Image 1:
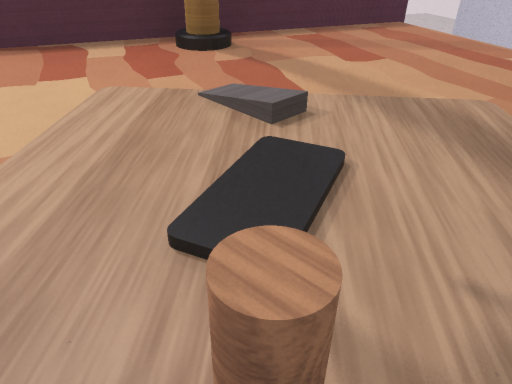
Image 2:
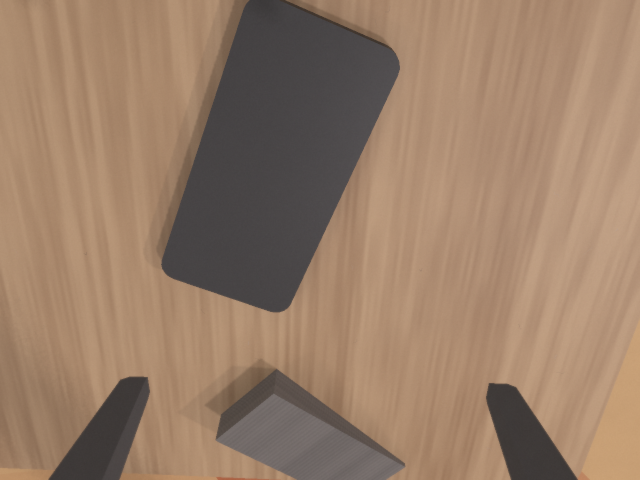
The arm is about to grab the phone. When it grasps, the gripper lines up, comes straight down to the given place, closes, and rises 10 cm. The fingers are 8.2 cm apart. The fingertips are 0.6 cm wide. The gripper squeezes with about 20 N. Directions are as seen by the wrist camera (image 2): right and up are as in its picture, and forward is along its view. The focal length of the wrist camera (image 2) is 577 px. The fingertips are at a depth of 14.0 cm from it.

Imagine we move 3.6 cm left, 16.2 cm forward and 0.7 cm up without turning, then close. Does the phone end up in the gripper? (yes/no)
no

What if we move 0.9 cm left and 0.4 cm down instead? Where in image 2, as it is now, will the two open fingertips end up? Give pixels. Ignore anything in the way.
[111, 401] and [450, 407]

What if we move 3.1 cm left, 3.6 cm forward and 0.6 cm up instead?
[84, 333] and [352, 338]

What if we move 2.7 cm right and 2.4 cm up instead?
[261, 286] and [600, 292]
